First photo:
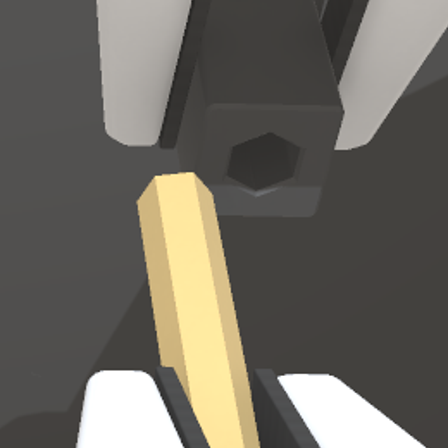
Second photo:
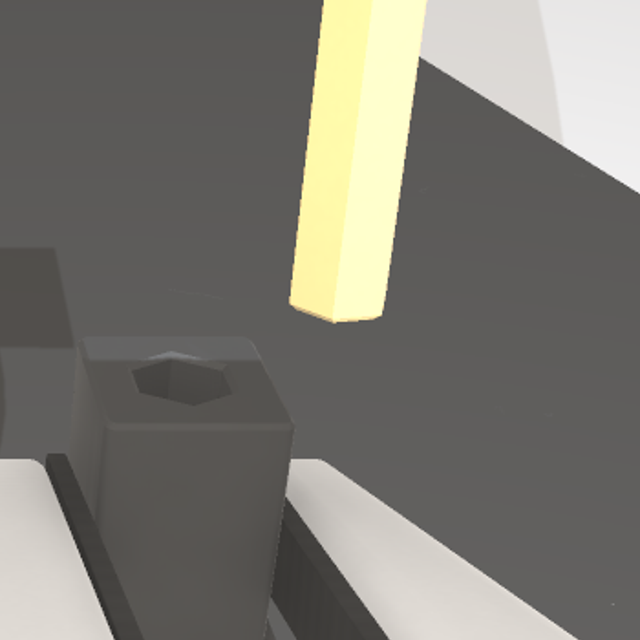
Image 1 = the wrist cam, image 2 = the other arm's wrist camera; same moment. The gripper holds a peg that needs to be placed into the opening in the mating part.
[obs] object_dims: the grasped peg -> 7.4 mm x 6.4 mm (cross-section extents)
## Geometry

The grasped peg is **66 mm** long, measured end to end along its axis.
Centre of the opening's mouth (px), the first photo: (263, 164)
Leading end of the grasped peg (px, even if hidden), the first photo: (173, 194)
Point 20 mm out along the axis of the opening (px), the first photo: (293, 304)
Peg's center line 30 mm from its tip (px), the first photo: (214, 430)
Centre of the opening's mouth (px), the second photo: (182, 377)
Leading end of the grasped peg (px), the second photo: (336, 306)
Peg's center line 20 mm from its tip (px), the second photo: (370, 37)
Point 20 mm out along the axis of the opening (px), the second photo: (210, 126)
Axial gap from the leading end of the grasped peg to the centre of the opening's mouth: 6.8 mm
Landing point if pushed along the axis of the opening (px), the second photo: (324, 388)
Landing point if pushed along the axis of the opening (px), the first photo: (166, 148)

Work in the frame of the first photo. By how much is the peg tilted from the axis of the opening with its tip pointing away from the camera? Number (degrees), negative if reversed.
-1

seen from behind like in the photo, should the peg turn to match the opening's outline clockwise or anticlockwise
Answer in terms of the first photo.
anticlockwise

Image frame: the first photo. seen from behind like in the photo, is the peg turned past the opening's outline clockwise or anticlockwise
clockwise

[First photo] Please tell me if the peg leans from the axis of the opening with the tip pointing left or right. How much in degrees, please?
Left, 1°

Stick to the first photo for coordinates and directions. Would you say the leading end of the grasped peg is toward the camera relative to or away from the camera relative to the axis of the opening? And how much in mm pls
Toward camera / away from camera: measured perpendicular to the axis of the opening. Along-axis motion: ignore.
Toward, 4.7 mm

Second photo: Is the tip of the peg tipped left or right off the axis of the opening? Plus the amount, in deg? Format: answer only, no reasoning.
Right, 1°
